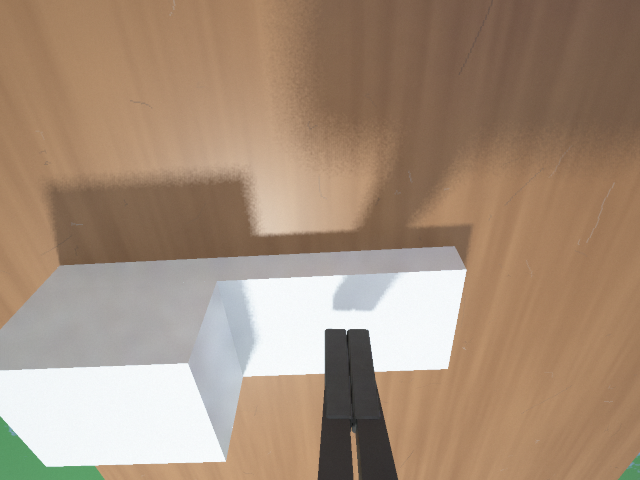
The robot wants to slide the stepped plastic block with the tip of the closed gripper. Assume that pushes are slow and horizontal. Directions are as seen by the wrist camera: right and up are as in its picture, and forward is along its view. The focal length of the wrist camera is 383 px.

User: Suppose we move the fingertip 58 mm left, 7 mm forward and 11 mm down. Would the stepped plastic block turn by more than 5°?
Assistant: No.
